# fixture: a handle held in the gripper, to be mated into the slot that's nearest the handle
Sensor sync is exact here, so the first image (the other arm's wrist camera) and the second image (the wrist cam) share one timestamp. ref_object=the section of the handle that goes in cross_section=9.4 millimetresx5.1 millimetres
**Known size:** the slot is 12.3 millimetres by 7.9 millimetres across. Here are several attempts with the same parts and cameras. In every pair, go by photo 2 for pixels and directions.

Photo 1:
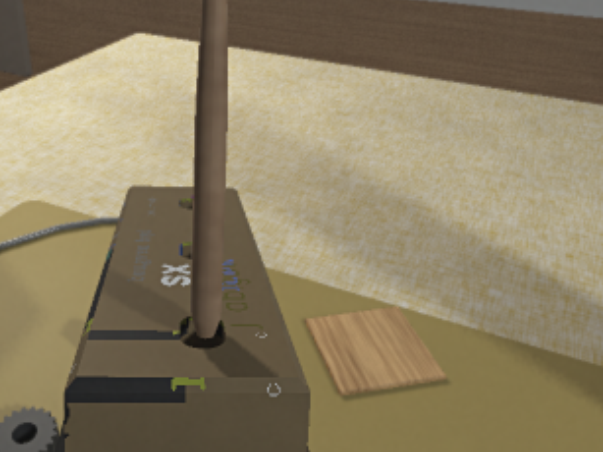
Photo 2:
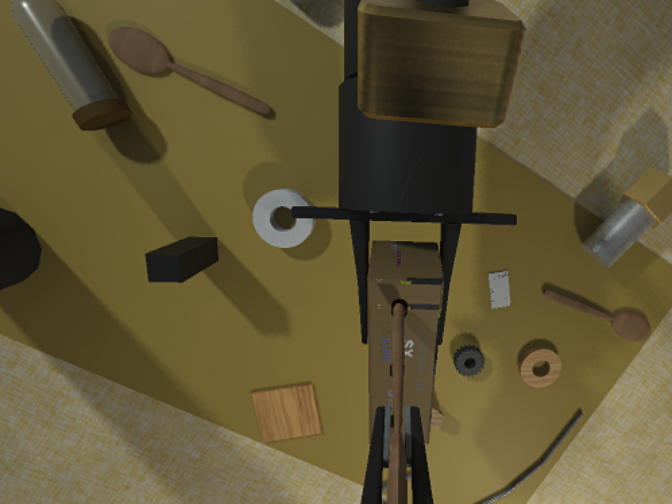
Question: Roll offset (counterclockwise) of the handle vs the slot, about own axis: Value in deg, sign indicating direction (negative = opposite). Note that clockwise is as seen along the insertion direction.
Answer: 0.0
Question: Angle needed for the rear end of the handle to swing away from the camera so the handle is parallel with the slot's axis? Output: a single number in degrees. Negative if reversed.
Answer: 0.0
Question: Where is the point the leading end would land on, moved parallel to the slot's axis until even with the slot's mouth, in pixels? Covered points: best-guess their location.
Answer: [398, 307]
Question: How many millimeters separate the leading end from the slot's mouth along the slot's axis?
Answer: 0.7 mm

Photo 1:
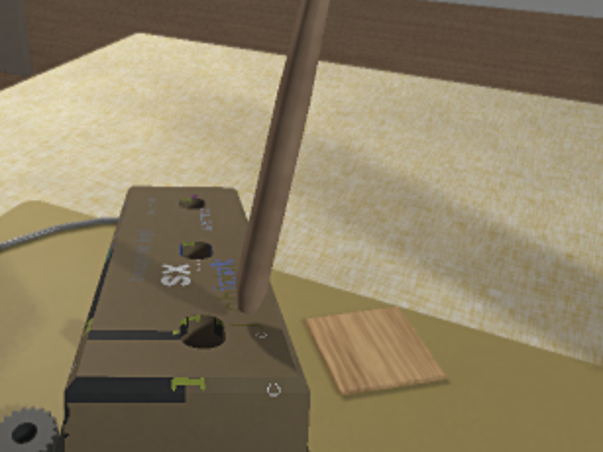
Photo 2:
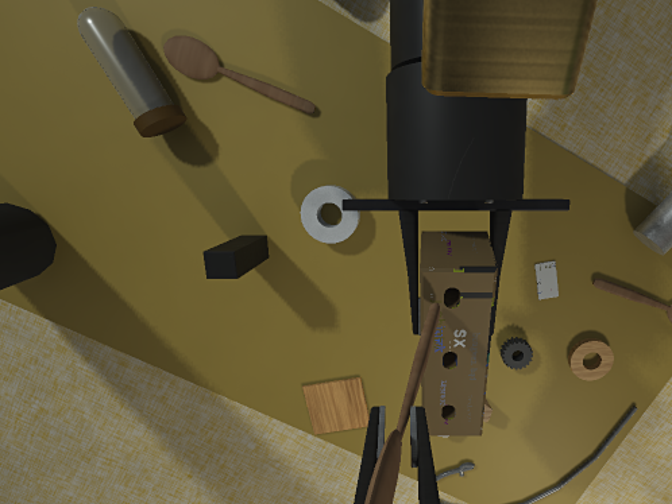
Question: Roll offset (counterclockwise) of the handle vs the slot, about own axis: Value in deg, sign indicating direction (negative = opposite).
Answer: -1.0
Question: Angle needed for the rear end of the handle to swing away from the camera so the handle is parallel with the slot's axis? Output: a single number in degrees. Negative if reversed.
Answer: -0.2
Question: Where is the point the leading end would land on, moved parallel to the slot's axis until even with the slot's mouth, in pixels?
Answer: [436, 303]
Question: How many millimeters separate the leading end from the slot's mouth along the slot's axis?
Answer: 2.9 mm

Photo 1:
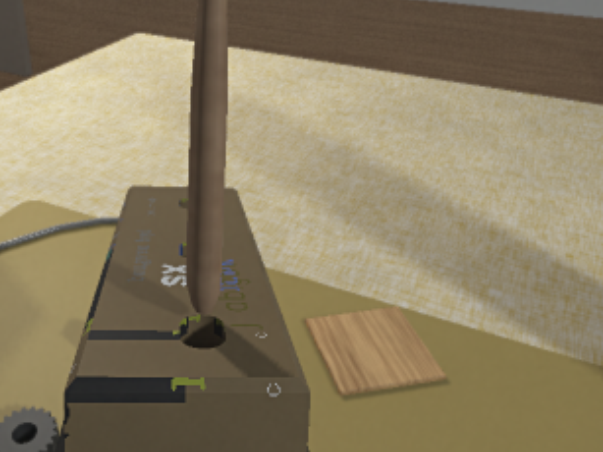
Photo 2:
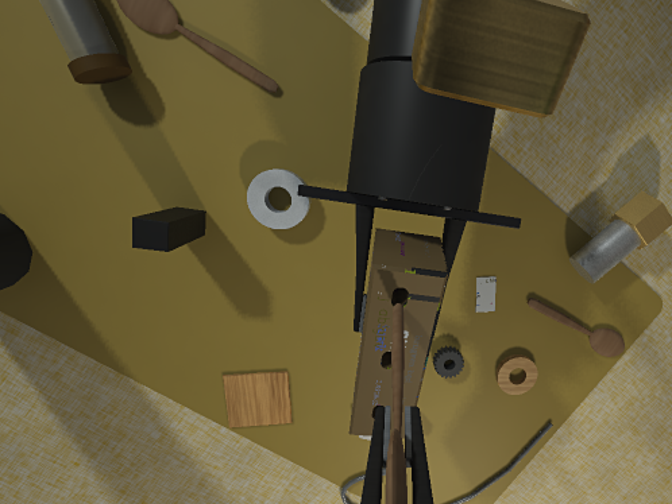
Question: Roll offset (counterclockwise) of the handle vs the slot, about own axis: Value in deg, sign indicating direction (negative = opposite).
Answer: 14.0
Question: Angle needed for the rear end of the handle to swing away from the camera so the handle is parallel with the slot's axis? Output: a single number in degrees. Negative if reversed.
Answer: -0.4
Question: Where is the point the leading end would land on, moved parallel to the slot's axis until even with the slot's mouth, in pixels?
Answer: [398, 305]
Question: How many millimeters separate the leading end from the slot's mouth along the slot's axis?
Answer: 2.4 mm
